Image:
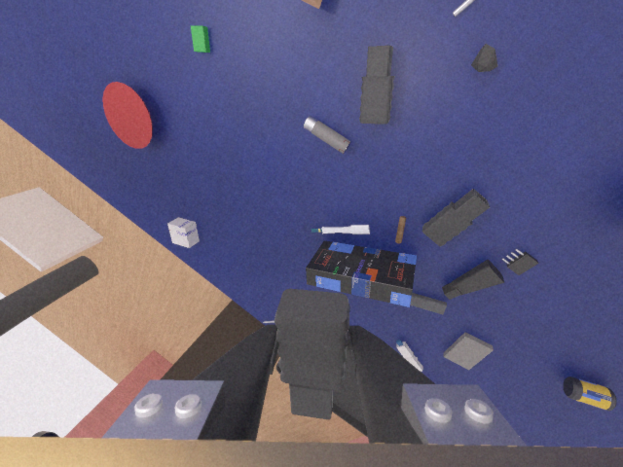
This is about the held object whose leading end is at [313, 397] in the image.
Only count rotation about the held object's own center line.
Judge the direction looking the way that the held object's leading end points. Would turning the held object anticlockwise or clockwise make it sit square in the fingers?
Anticlockwise
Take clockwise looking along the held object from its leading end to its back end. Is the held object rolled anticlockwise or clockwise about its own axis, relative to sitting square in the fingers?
Anticlockwise
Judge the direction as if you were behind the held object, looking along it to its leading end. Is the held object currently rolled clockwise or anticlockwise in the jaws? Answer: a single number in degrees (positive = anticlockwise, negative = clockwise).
-7
